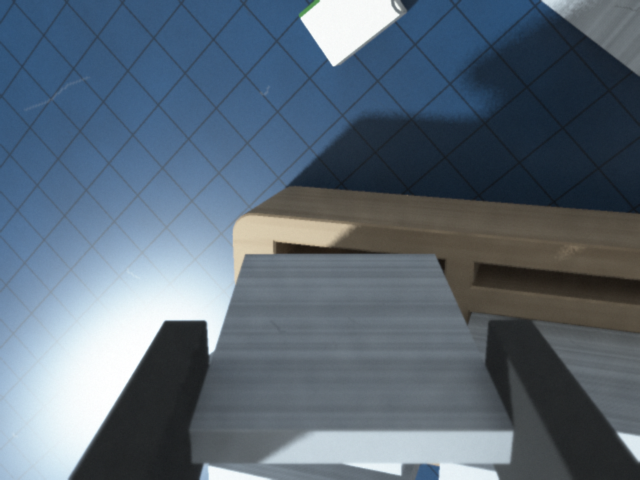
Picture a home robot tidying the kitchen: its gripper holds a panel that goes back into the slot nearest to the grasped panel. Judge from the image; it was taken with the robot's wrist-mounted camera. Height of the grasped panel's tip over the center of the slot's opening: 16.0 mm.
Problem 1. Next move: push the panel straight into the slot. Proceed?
No. Tilt the panel's rear end 18 degrees to the left, pivoting on its tip. Move the panel 4.9 mm toward the bottom of the picture. Then guide it straight in.
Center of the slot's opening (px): (356, 262)
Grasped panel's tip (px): (339, 264)
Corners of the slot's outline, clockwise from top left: (274, 242), (444, 260), (443, 283), (275, 263)
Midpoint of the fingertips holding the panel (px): (347, 376)
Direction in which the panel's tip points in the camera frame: [0.00, -0.32, 0.95]
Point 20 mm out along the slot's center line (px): (335, 287)
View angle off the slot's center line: 25 degrees
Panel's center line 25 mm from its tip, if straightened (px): (307, 300)
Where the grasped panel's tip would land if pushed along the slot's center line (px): (356, 245)
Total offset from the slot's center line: 4.9 mm
